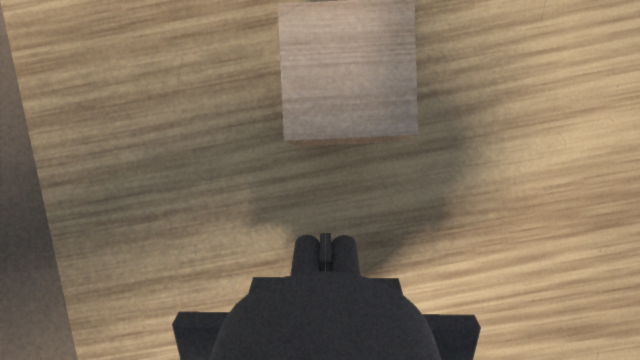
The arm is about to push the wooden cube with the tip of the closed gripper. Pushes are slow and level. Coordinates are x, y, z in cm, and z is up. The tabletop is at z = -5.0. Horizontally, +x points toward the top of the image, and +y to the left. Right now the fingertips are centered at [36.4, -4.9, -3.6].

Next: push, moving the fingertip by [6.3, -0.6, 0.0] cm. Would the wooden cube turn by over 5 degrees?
No.

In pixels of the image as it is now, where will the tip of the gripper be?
[340, 104]

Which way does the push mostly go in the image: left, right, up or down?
up
